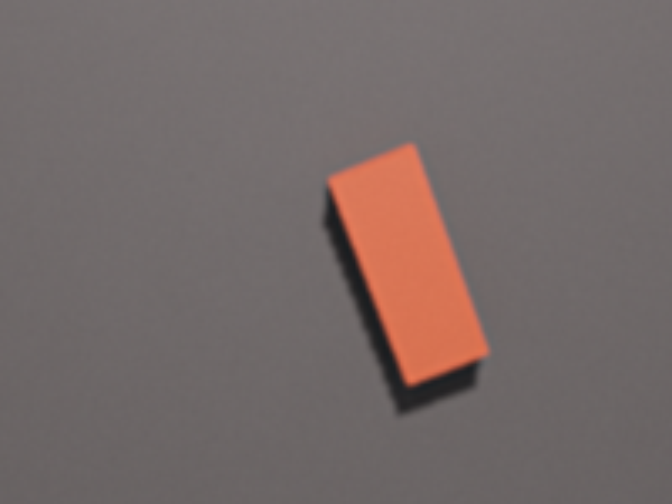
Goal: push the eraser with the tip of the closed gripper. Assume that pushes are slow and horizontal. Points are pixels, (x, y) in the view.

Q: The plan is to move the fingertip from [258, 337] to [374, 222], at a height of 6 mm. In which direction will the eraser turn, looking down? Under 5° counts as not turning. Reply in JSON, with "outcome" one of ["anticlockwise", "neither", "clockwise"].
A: {"outcome": "clockwise"}
